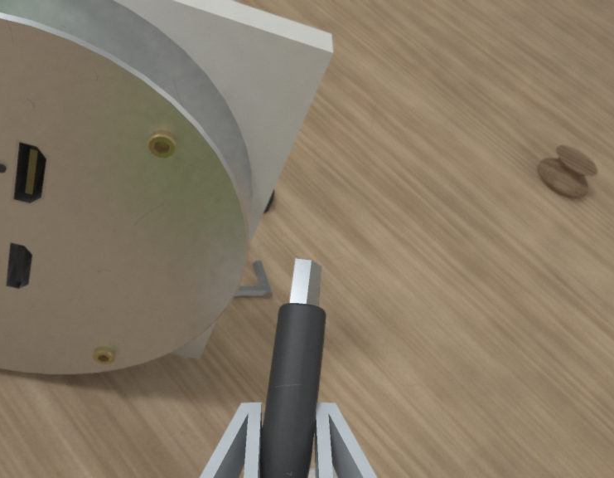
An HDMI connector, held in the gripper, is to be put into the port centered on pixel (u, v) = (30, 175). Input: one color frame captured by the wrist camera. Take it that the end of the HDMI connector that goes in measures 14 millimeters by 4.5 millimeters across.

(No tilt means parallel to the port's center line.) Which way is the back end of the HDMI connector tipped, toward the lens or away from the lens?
Away from the lens
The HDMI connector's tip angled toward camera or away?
toward
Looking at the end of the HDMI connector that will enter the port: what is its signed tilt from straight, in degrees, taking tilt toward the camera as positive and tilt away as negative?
21.9°
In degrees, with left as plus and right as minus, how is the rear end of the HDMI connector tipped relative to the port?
+1.7°
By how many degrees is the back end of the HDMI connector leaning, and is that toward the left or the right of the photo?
1.7°, toward the left.
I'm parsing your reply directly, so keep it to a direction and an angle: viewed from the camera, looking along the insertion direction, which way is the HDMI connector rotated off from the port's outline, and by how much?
counterclockwise 19.5°
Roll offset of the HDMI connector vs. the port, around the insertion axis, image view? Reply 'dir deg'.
ccw 19.5
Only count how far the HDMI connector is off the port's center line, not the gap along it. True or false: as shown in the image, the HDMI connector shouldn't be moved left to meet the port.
False
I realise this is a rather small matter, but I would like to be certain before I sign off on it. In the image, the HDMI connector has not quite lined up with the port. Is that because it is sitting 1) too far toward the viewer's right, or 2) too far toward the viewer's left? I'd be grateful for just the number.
1
